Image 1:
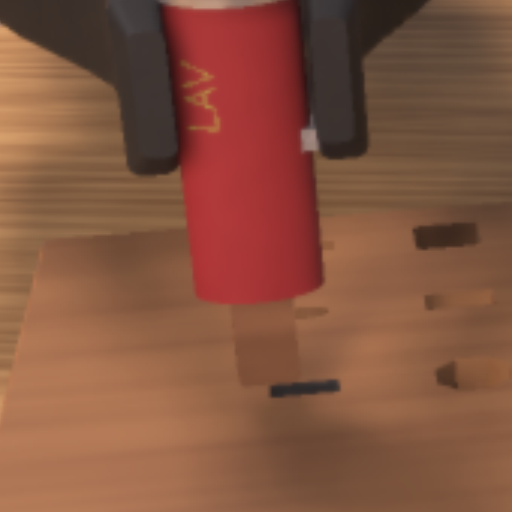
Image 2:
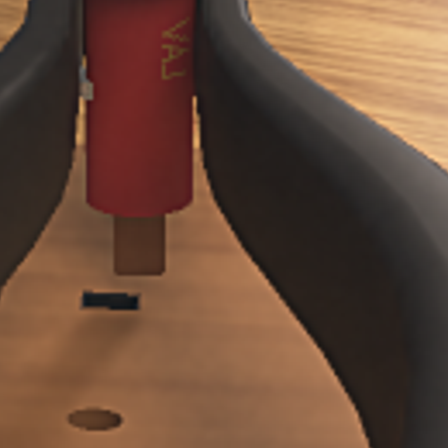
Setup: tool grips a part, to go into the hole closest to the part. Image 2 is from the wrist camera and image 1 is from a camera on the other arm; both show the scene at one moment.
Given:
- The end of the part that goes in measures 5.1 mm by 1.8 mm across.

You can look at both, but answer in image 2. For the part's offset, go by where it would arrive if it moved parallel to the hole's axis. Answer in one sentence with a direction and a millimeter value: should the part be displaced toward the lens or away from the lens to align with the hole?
It should be displaced 2.0 mm toward the lens.
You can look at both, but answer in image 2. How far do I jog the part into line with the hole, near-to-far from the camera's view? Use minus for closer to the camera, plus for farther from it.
-2.0 mm
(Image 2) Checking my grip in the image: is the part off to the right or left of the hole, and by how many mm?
Right, 2.9 mm
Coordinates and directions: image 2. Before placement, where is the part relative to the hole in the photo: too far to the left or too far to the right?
It's too far to the right.
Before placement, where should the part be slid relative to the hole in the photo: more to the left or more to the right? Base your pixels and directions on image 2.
It should be slid more to the left.
